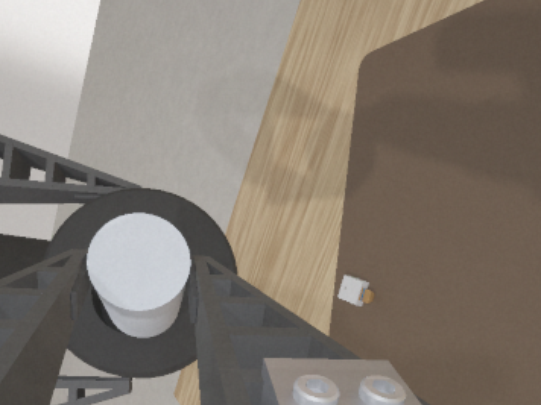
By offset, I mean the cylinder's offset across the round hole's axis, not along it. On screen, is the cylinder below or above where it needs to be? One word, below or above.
below
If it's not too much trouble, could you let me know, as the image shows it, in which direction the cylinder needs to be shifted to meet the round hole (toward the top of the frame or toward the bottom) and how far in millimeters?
Toward the top of the frame, 3.7 mm
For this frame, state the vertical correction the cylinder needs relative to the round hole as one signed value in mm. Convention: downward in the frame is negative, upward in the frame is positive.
+3.7 mm
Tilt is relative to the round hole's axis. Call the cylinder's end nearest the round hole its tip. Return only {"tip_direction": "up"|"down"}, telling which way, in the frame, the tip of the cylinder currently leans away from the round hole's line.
{"tip_direction": "down"}
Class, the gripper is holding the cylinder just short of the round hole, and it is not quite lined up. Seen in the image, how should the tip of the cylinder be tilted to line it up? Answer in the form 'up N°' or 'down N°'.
up 2°
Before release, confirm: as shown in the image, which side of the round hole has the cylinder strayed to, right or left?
Right
